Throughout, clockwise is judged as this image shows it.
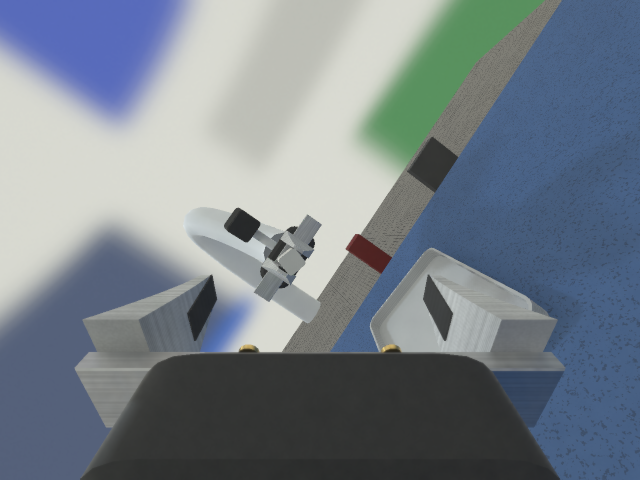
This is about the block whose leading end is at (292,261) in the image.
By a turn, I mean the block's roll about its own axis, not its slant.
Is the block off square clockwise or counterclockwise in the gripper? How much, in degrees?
clockwise, 17°
